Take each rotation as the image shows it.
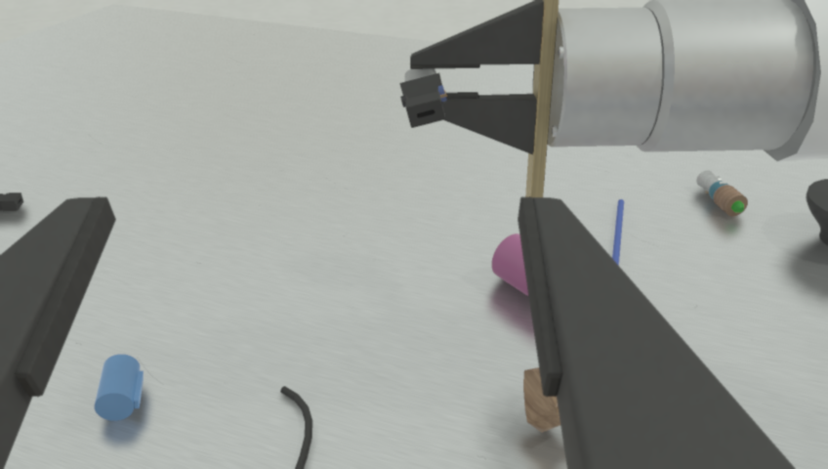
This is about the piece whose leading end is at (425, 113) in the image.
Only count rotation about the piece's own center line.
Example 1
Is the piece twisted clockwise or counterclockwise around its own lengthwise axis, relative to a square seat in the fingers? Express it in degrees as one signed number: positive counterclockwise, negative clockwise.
14
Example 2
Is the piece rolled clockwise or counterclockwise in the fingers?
counterclockwise
